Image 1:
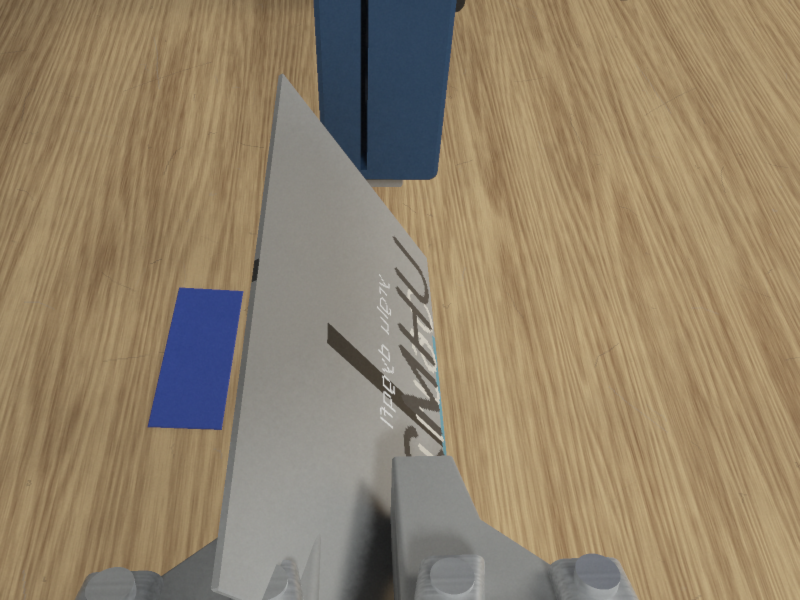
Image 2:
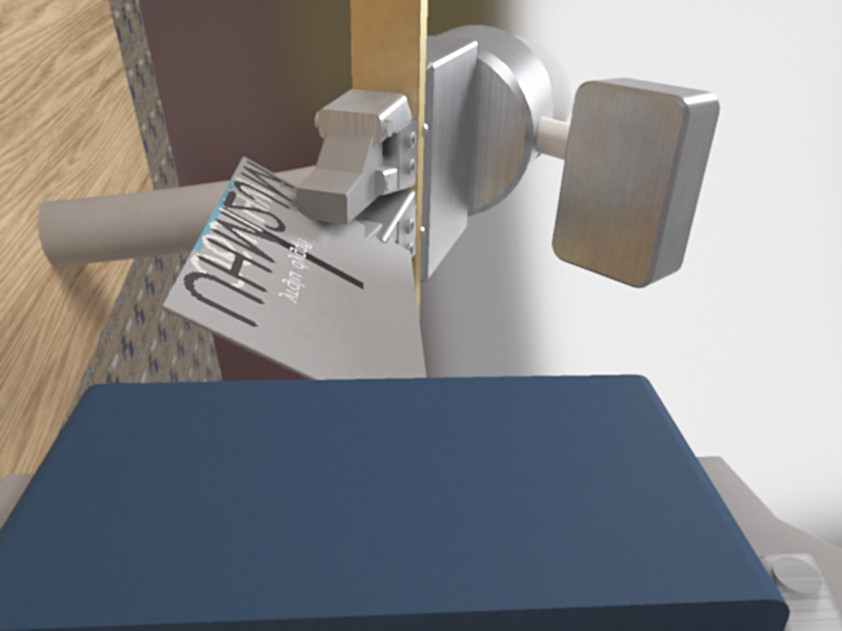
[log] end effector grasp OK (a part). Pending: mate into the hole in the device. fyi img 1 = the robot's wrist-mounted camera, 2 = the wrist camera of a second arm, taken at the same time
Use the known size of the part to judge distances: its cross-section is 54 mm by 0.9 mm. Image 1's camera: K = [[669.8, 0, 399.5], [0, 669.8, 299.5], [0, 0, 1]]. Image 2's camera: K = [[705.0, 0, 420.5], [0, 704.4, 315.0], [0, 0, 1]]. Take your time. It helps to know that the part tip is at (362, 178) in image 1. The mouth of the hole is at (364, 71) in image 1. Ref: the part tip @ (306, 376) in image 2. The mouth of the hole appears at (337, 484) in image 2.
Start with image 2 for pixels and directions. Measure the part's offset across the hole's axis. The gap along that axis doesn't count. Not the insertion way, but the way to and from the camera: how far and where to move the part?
1.4 mm closer to the camera
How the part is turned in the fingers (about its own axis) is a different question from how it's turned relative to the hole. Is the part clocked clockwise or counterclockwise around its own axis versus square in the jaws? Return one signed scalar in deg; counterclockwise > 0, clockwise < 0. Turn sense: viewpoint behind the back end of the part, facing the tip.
32
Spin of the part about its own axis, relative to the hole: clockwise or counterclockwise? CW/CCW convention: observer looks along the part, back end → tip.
counterclockwise
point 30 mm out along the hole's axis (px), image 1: (366, 155)
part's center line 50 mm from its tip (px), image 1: (366, 389)
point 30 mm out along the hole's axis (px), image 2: (344, 369)
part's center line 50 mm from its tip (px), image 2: (322, 259)
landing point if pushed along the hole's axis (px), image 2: (290, 489)
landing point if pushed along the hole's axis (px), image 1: (361, 97)
